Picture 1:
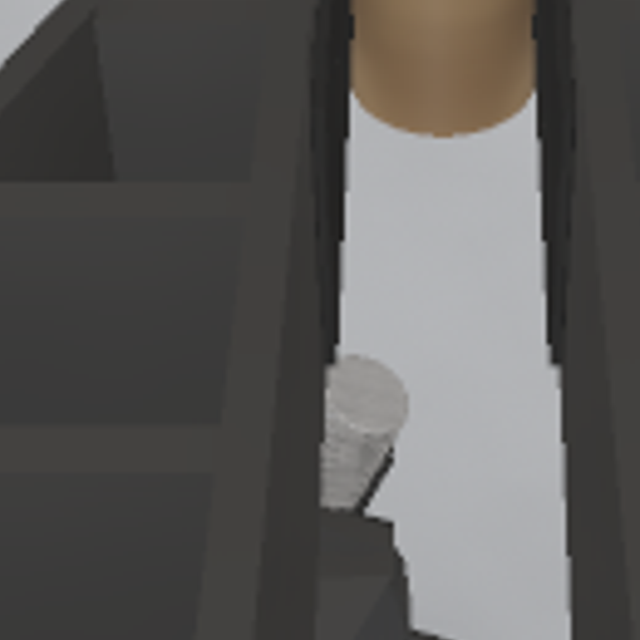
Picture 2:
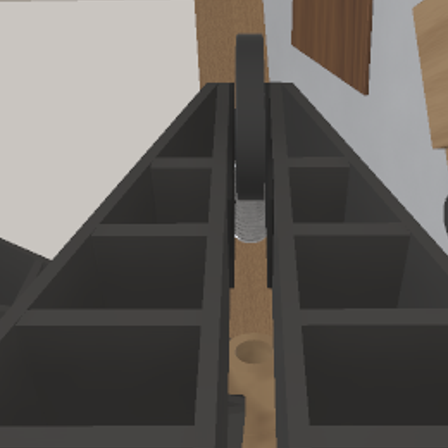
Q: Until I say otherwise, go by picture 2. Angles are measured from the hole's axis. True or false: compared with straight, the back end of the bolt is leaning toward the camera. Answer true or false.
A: true

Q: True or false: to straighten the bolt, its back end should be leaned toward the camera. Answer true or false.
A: false

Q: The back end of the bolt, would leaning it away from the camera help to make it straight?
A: Yes

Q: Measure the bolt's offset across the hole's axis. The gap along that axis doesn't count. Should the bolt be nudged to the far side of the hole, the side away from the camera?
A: Yes
